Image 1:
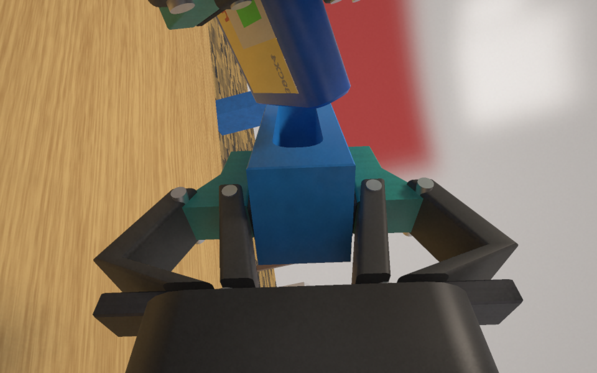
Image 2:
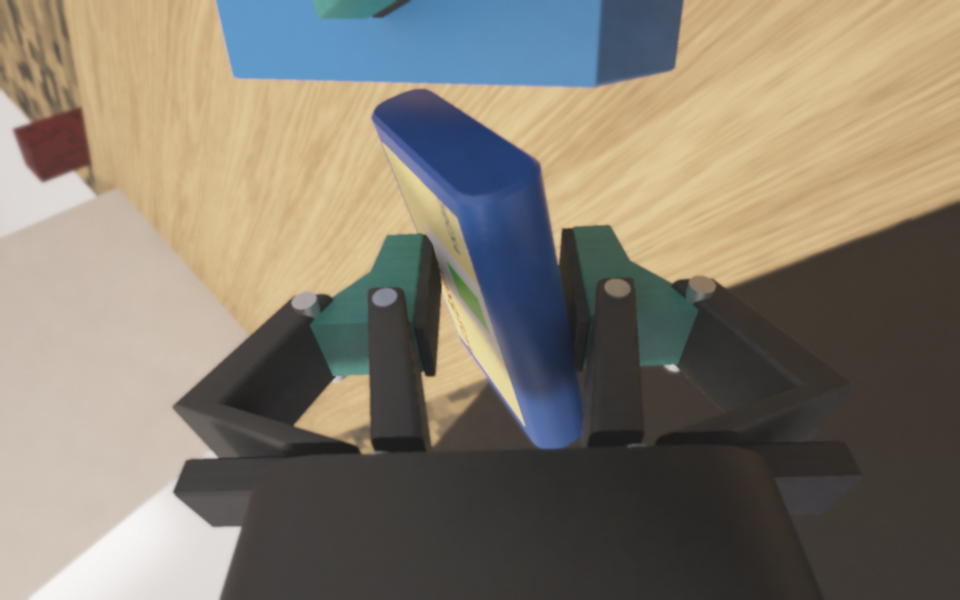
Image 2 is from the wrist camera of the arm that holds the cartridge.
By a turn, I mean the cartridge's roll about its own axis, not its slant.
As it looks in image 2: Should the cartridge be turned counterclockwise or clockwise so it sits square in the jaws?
clockwise
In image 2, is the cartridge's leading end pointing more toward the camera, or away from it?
toward
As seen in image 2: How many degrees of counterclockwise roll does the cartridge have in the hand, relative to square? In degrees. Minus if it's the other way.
+27
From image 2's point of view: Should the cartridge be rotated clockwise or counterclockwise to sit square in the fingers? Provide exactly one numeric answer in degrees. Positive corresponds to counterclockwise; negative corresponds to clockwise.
-27
